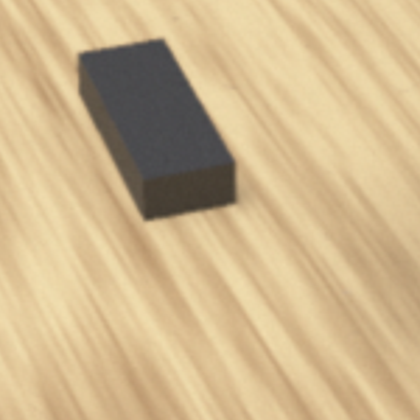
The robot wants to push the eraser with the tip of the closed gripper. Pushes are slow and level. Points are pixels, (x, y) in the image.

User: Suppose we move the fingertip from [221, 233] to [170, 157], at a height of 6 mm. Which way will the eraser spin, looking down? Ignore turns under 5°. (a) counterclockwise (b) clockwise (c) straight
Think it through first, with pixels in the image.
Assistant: In the image, it goes mostly up.
The center of mass is at [154, 126].
The push's line passes through the center of mass.
Pushing up, through the center of mass, slides it with almost no turn.
Answer: c
